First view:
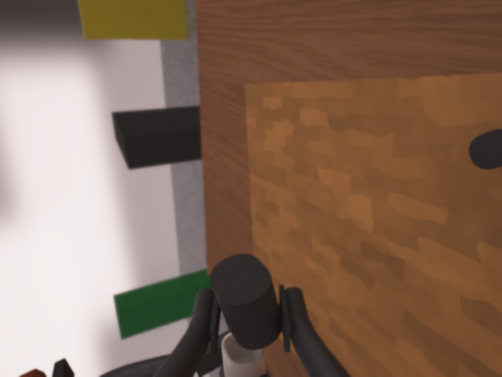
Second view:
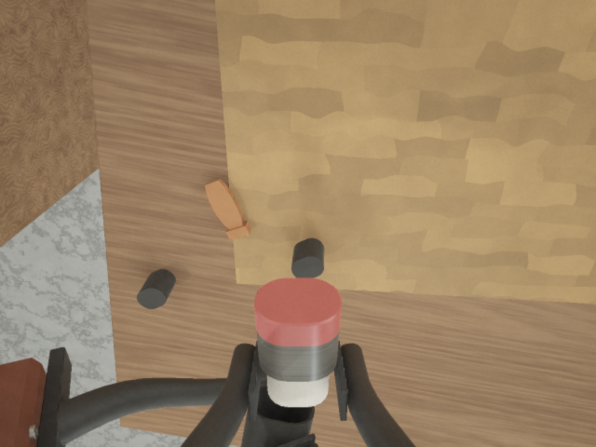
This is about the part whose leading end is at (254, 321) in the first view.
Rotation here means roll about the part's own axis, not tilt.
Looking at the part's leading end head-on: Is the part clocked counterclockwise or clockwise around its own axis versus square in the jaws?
Clockwise
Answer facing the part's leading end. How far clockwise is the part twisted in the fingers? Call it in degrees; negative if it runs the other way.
28.8
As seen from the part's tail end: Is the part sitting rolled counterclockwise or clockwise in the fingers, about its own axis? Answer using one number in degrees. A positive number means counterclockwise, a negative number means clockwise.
28.8
